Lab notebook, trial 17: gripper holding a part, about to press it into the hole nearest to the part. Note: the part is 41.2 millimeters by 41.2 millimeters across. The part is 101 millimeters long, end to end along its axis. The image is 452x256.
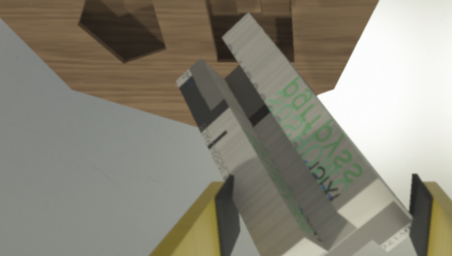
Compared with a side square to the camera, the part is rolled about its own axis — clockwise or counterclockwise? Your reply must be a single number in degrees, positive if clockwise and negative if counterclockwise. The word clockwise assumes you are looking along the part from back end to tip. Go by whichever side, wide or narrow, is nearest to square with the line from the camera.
-11

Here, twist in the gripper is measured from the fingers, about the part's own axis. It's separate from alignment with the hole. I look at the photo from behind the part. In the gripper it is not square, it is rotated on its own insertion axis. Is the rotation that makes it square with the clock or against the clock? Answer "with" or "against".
with

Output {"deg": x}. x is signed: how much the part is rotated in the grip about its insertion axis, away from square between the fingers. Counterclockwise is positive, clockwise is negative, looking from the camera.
{"deg": 31}

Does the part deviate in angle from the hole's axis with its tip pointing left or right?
Left

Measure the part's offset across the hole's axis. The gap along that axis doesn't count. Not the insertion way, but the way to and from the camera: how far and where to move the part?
3.5 mm closer to the camera

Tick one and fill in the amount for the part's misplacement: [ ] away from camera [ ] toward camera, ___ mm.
Away from camera, 3.5 mm

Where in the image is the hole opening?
(251, 24)

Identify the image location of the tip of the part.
(242, 77)

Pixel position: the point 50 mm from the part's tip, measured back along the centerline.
(287, 147)

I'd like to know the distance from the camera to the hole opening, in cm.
24.1 cm

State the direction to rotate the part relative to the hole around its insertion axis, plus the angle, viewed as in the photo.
clockwise, 31°

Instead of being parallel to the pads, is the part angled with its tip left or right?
Left

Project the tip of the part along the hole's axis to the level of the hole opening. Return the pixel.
(251, 31)
